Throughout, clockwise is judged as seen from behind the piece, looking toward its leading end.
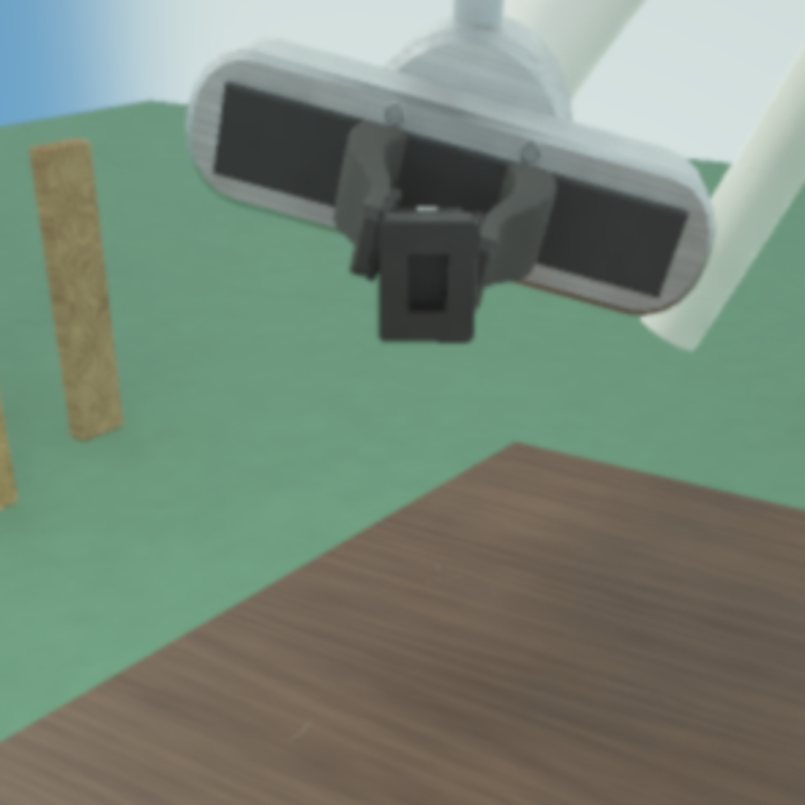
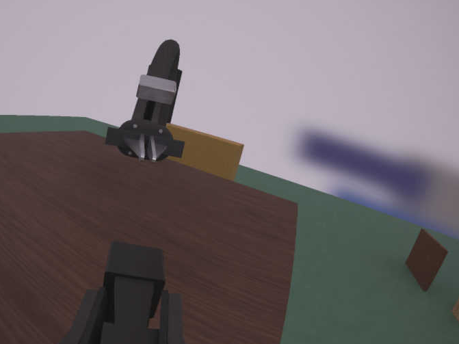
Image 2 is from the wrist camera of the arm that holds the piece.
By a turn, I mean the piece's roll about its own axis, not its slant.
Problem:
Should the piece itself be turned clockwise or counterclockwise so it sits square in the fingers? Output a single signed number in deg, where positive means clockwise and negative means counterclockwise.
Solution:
-13

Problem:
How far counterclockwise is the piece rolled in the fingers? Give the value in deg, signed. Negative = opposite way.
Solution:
-13
